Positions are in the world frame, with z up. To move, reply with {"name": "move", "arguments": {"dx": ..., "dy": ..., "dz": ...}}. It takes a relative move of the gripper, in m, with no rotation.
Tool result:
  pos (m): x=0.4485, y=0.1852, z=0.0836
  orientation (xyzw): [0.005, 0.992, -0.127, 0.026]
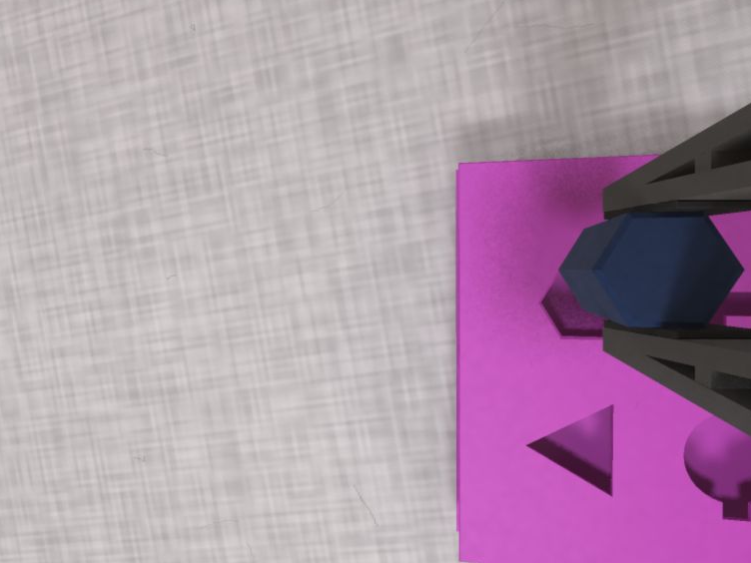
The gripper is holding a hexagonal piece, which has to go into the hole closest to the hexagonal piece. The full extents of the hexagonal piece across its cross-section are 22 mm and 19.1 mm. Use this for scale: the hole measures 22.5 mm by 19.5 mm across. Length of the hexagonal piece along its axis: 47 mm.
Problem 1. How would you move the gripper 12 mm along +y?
{"name": "move", "arguments": {"dx": 0.0000, "dy": 0.0120, "dz": 0.0000}}
